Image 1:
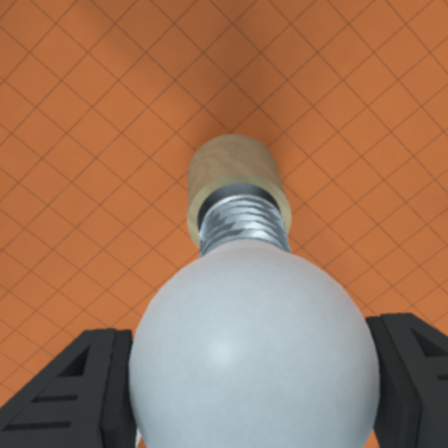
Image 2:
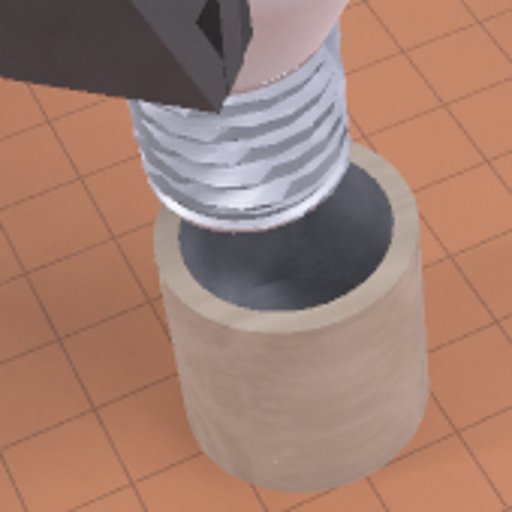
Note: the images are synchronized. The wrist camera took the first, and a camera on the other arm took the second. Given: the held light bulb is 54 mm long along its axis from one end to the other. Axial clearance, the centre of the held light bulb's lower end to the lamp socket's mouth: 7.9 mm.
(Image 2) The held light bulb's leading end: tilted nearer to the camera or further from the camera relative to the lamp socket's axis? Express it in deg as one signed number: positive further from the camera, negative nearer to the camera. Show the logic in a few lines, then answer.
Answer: If it were straight, the held light bulb would be seen about 44° from end-on
It's seen about 41° from end-on
Its back end leans 44 - 41 = 3° nearer to the camera, so its leading end points further from the camera
Final answer: 3

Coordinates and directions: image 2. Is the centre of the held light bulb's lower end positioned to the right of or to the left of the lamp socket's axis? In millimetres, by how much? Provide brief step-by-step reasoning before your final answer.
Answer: Leading end at (248, 156), lamp socket at (286, 227)
Gap along the axis ≈ 7.9 mm
Pushed straight in, it lands at (257, 221)
Its miss has a component of 27.4 px to the left
Scale that way ≈ 12.12 px/mm
Offset = 27.4 / 12.12 = 2.3 mm
Final answer: Left, 2.3 mm

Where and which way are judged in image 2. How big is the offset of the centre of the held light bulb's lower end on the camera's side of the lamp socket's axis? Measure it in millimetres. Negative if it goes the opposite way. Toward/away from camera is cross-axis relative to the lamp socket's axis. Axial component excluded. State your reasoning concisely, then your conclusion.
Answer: Image 2: leading end at (248, 156), lamp socket at (286, 227)
Image 1: leading end at (242, 229), lamp socket at (239, 220)
Let g be the gap along the axis, d the offset away from image 2's camera, and s the offset to the right in image 2
s ≈ -2.3 mm
In image 2 it looks 6.1 mm out along the axis: 0.66 g + 0.75 d + 0.01 s = 6.1
In image 1 it looks 0.4 mm across the axis (right is positive): 0.96 d + 0.29 s = 0.4
Solving: g = 8.0 mm, d = 1.1 mm
Final answer: -1.1
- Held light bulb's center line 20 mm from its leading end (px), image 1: (247, 292)
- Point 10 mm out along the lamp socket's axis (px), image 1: (243, 246)
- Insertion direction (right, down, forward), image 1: [-0.03, -0.40, 0.92]
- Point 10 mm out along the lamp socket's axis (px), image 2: (275, 144)
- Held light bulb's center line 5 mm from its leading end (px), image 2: (241, 114)
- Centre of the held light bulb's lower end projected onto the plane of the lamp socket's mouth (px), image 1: (239, 210)

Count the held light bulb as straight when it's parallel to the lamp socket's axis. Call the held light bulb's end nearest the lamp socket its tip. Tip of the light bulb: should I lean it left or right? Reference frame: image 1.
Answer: Left.

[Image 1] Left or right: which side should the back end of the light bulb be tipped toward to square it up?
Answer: Right
